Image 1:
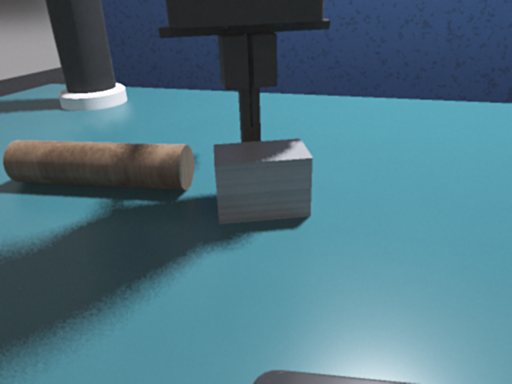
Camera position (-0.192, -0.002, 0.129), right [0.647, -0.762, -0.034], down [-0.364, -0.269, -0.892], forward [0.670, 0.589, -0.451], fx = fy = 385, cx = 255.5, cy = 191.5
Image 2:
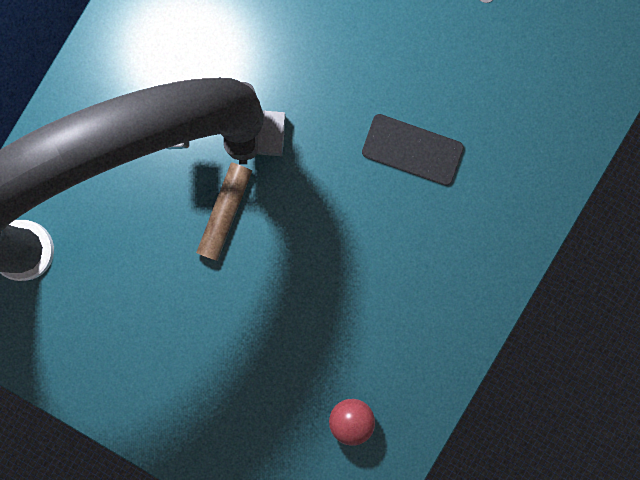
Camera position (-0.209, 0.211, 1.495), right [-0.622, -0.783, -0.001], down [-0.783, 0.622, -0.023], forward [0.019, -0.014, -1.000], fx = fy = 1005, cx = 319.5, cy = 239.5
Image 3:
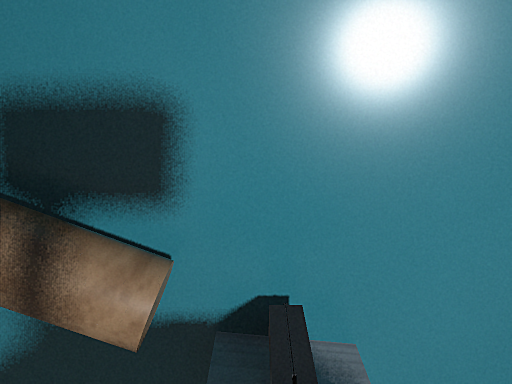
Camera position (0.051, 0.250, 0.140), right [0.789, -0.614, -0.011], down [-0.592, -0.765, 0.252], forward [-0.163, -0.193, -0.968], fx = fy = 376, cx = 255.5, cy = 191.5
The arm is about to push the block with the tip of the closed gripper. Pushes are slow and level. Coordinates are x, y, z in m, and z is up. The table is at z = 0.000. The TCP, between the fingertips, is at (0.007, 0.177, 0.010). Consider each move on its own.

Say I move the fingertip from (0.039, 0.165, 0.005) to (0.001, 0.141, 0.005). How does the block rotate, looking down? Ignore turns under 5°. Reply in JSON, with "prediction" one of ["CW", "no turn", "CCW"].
{"prediction": "CW"}

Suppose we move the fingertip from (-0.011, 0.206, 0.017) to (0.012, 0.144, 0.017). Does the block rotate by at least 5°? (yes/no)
yes

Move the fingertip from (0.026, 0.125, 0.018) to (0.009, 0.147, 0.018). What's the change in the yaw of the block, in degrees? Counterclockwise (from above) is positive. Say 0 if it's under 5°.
13

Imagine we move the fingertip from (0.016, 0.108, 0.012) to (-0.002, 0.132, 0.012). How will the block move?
It slides along with almost no turn.
